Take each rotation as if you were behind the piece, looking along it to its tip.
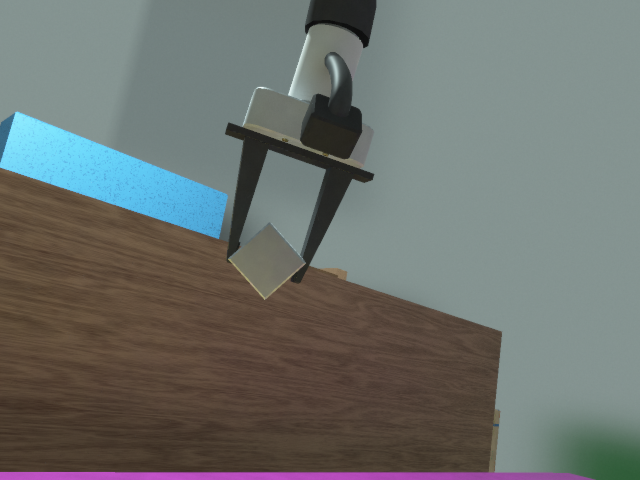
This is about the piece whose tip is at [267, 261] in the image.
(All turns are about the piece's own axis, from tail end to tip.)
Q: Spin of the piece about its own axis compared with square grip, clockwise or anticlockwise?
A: anticlockwise
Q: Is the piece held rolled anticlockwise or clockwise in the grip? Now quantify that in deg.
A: 31° anticlockwise
